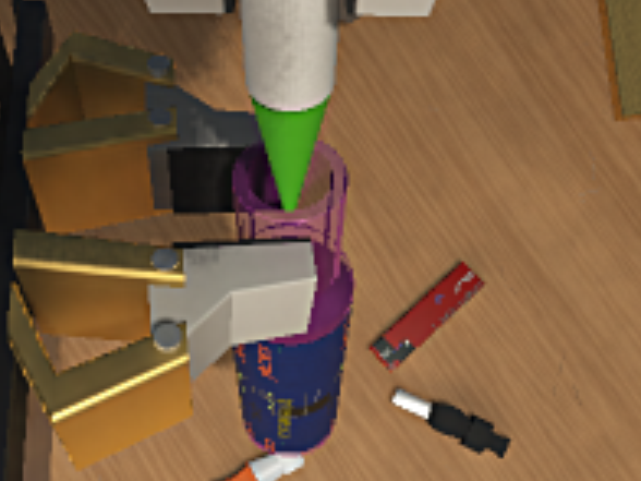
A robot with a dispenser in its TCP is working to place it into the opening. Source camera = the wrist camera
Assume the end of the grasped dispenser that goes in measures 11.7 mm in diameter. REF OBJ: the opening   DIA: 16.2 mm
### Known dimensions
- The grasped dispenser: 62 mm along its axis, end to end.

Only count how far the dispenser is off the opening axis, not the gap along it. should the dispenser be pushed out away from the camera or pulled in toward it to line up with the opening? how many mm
pushed out away from the camera, 12.5 mm
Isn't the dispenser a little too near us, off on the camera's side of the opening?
Yes
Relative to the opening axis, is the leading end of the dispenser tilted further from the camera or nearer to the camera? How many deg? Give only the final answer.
nearer, 0.4°
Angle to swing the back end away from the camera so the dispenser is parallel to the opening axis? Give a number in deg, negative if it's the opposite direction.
-0.4
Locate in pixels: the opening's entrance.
(290,175)
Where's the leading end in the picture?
(289,206)
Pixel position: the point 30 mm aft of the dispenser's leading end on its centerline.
(290,66)
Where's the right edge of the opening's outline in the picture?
(333,175)
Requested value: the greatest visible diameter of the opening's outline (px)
87 px
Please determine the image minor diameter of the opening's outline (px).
67 px
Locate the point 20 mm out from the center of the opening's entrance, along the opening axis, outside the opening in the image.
(290,94)
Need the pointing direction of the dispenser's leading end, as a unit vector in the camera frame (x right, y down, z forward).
[-0.02, 0.52, 0.86]
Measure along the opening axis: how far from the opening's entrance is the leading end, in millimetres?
6.8 mm
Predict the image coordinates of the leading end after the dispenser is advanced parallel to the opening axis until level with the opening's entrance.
(289,230)
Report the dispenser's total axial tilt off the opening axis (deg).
0.4°
